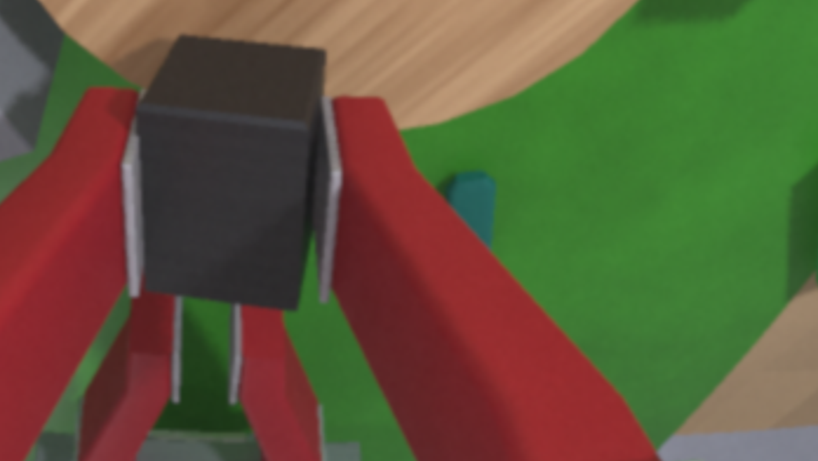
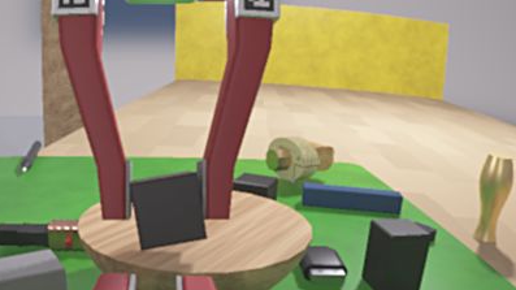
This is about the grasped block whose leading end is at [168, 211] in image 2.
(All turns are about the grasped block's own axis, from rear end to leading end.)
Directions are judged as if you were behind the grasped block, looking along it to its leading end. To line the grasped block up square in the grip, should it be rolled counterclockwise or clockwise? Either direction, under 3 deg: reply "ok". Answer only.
Counterclockwise

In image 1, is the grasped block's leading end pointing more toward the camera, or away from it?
Away
